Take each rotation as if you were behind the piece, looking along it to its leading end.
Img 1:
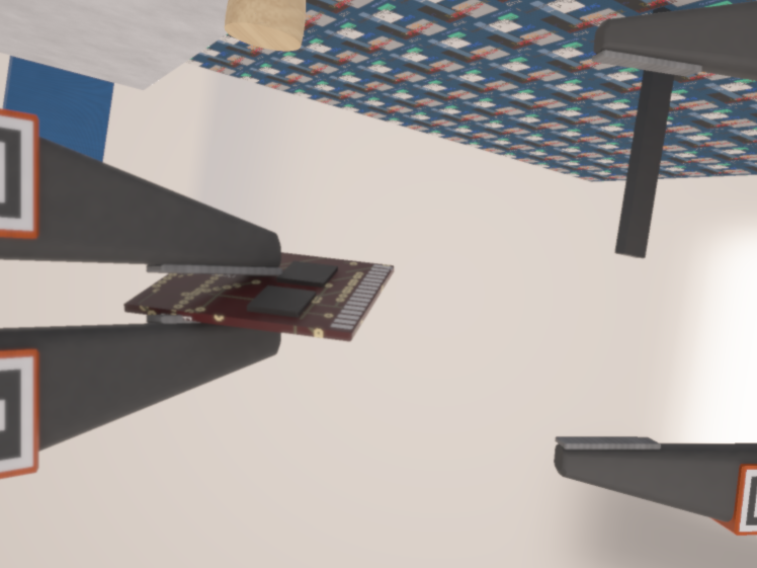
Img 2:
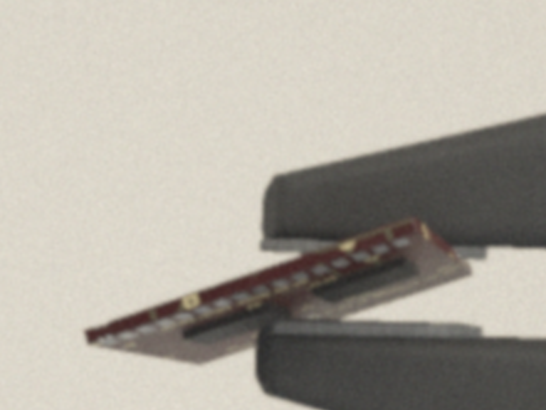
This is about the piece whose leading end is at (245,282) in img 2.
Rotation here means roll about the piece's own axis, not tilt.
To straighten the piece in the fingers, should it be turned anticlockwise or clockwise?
anticlockwise

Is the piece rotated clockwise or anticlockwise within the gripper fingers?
clockwise
